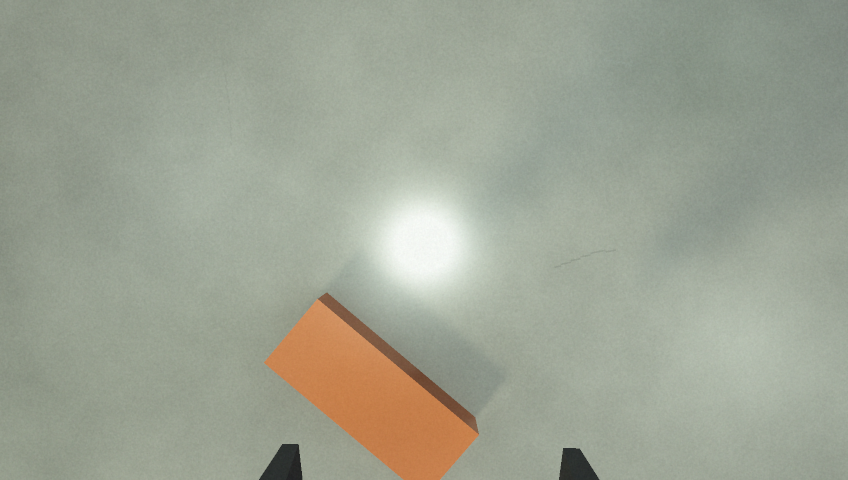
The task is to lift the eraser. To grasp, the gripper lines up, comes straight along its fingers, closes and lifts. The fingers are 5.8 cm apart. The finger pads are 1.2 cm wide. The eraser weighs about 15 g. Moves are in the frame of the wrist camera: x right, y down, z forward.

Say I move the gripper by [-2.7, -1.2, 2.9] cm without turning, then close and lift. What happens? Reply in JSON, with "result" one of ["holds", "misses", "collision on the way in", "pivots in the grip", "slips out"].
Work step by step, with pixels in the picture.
Open fingertips: [229, 375] and [436, 378]
Their height above the table: 1.4 cm
Way in: clear.
The fingers overlap it by 0.1 cm from their tips.
They meet a corner or a slope.
That's too steep for friction to hold.
Answer: {"result": "slips out"}
